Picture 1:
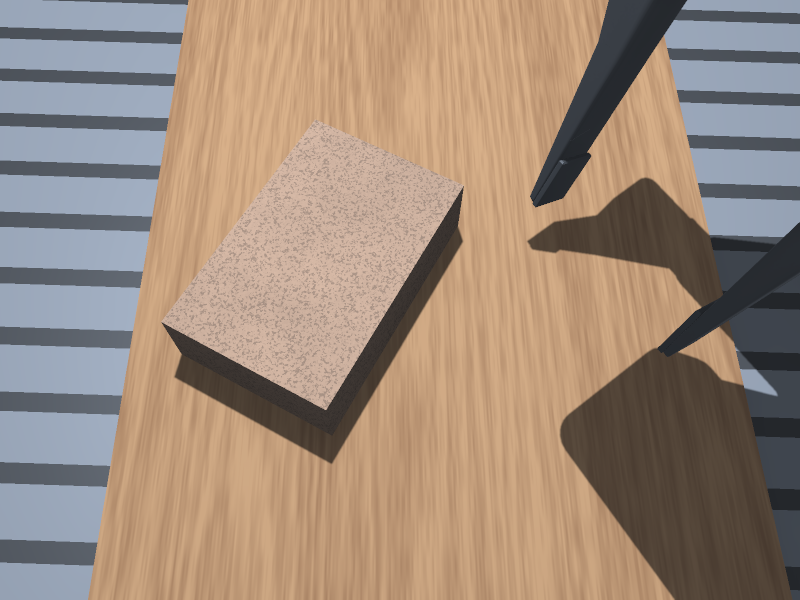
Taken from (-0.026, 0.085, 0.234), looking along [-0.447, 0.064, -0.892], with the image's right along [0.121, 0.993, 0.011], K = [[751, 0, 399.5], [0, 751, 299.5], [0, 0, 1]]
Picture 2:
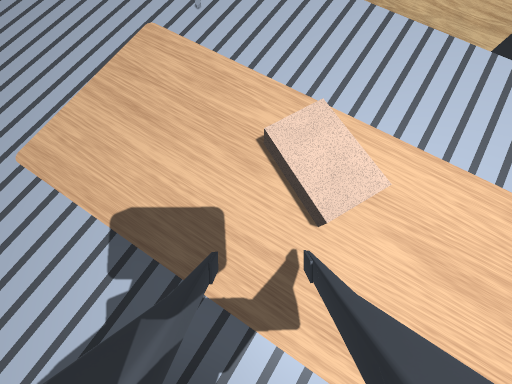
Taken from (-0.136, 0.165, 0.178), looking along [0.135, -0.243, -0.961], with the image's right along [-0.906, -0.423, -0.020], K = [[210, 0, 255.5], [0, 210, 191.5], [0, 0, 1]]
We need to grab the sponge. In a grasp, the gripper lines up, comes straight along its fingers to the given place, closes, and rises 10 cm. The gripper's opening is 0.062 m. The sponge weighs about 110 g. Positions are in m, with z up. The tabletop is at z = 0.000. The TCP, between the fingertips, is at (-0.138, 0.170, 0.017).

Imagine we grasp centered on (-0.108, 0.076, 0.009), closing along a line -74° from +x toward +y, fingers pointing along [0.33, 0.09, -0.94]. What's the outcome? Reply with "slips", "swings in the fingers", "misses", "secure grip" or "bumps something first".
slips

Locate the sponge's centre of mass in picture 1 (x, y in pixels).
(323, 269)
